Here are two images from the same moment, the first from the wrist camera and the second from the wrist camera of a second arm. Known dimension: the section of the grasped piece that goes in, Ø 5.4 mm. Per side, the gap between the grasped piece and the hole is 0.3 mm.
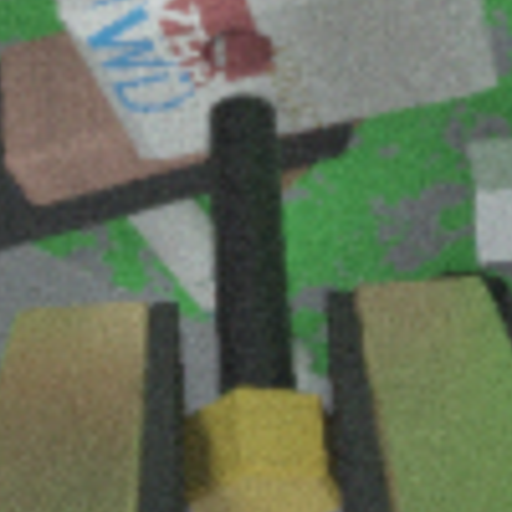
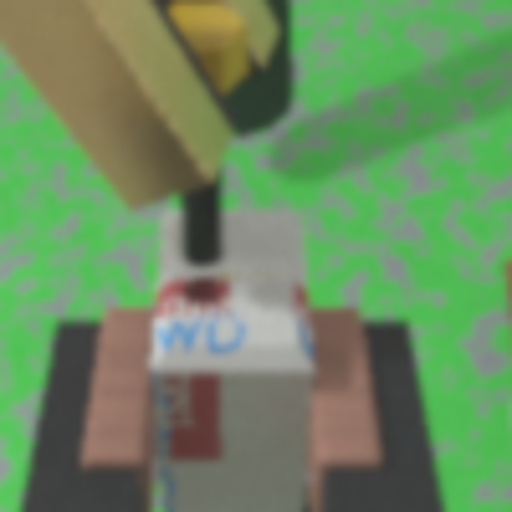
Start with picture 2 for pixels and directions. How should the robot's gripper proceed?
It's lined up and straight, so push it straight in.
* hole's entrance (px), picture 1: x=237, y=52
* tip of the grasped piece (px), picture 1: x=241, y=111
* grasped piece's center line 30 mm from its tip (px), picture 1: x=262, y=466
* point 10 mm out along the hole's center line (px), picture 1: x=243, y=153
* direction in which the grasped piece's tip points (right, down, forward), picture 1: [-0.11, -0.78, 0.62]
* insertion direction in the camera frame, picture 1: [-0.11, -0.78, 0.62]
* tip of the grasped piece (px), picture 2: x=203, y=256
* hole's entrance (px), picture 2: x=204, y=290
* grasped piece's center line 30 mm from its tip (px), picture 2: x=197, y=46
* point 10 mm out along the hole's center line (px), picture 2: x=202, y=232
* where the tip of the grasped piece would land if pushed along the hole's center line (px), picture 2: x=204, y=290
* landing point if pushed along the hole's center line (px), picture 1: x=237, y=52
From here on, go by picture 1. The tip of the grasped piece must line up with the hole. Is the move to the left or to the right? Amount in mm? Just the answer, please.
0 mm
